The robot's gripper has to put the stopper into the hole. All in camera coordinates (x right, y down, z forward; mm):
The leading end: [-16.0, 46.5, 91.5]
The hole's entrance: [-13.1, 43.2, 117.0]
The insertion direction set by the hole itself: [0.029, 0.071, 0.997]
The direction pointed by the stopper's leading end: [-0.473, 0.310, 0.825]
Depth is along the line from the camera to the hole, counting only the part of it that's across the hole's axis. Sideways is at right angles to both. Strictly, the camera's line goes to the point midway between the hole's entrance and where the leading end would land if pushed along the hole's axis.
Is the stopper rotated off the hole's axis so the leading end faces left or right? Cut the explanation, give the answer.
left

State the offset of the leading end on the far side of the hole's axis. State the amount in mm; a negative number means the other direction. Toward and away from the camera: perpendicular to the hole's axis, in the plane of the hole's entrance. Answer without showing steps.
6

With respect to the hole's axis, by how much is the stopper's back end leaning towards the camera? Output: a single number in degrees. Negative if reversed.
28
